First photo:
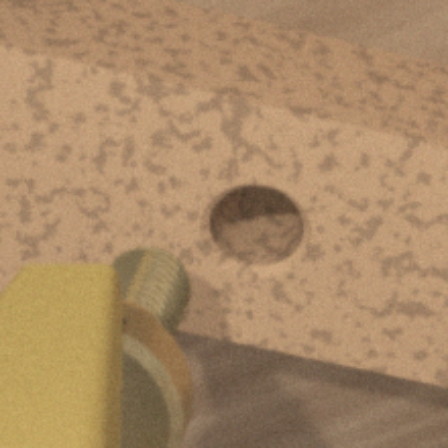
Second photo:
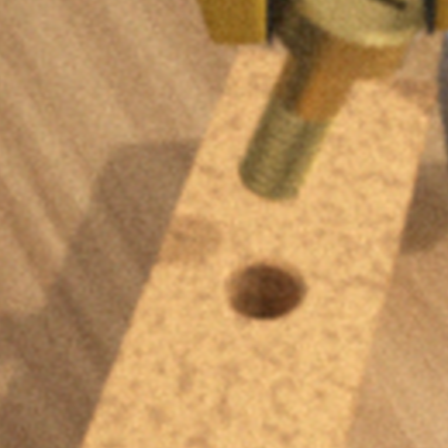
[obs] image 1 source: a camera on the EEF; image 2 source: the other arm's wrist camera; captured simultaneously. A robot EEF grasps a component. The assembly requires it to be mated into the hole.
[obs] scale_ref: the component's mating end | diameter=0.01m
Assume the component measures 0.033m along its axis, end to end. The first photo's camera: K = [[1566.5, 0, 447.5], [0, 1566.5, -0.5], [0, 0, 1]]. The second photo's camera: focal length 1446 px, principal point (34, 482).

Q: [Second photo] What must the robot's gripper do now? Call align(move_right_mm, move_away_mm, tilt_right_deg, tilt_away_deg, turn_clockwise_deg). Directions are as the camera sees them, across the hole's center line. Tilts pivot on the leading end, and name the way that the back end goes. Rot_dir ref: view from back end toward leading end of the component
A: align(1.1, -10.5, -14, -2, 0)
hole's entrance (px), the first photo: (255, 231)
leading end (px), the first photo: (148, 286)
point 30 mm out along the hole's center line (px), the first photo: (221, 401)
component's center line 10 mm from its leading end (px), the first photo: (129, 322)
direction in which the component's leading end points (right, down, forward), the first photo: [0.01, -0.20, 0.98]
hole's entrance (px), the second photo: (262, 287)
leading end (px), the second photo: (269, 179)
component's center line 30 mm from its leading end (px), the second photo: (349, 7)
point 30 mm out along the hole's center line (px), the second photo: (284, 126)
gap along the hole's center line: 11.0 mm
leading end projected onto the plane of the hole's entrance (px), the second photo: (262, 234)
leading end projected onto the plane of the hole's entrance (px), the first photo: (164, 230)

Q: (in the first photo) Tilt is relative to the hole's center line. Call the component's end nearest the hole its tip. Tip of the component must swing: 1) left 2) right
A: 1

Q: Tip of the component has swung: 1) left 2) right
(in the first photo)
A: 2
